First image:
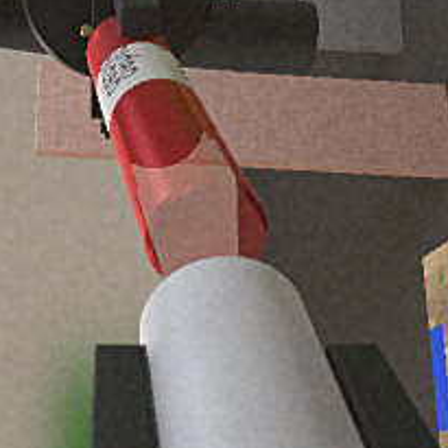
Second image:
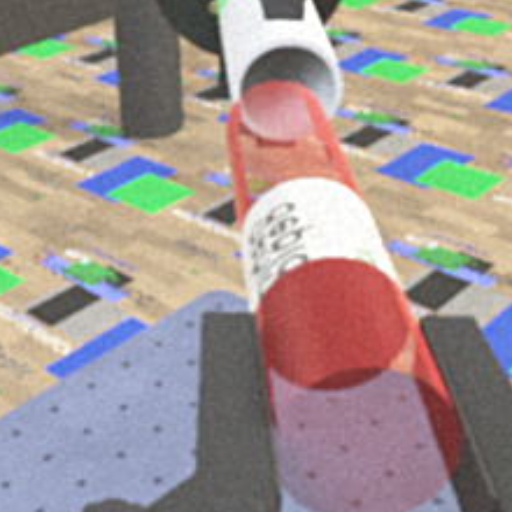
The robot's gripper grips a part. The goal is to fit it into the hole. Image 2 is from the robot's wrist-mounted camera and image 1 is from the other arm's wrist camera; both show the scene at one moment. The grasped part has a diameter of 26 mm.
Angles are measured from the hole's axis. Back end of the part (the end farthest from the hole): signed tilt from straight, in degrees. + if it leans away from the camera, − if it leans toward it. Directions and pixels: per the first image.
-2°
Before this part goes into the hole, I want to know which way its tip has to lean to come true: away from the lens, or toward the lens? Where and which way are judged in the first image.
Toward the lens
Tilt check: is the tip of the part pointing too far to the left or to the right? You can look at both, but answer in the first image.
right
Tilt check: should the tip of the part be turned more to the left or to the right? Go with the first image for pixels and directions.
left
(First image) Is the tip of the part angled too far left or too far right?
Too far right
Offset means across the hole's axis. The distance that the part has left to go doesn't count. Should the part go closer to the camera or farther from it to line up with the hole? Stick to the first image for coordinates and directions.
Farther
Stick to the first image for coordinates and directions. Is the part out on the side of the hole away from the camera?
No
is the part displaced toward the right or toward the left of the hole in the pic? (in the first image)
toward the right
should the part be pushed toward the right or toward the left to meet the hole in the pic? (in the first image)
toward the left
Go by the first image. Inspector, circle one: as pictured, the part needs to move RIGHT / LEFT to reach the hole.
Left
